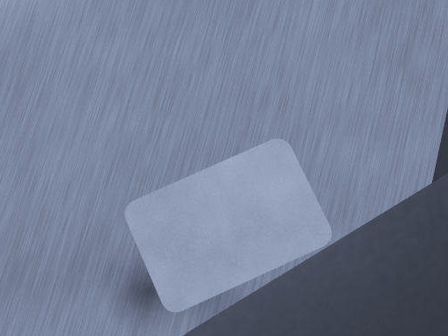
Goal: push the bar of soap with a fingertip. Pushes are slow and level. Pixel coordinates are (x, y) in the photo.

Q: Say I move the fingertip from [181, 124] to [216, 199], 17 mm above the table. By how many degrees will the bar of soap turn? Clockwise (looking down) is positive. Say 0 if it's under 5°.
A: 0
